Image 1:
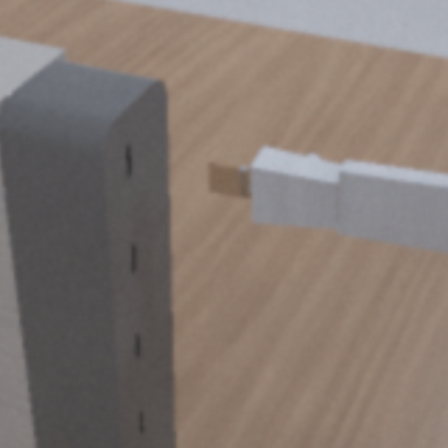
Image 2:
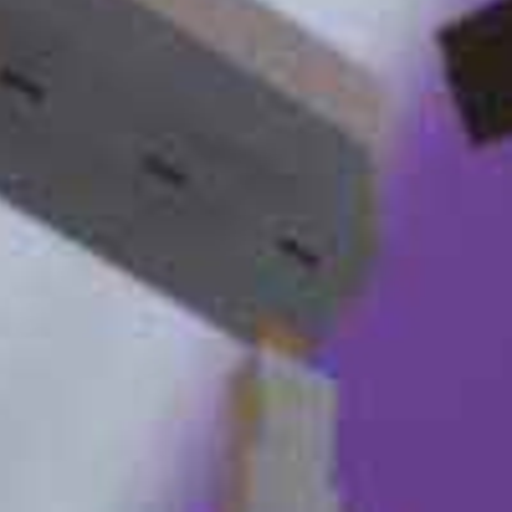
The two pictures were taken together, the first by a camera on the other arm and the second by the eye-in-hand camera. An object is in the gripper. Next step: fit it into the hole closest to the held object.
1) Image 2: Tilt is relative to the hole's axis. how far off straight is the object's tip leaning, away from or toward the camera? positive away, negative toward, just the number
-4.3°

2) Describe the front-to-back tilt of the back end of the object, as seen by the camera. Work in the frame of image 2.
Leaning away from the camera

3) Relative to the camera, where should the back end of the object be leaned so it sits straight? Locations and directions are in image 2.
Toward the camera

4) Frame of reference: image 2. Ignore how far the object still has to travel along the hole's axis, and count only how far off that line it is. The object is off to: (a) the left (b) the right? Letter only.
a

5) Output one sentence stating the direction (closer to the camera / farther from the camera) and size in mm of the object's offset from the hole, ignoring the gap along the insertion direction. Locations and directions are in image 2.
The object is 1 mm farther from the camera.

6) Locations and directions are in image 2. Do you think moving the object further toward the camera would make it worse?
No
